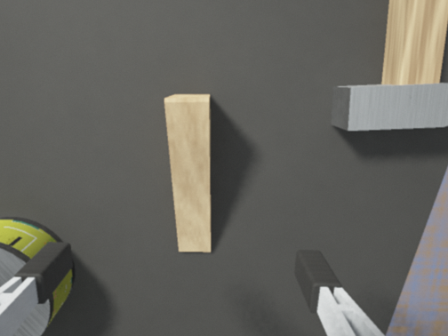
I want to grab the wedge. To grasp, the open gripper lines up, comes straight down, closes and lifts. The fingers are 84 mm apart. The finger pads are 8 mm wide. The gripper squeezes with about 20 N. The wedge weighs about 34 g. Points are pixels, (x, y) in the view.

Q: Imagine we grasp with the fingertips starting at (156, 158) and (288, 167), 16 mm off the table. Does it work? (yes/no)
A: yes
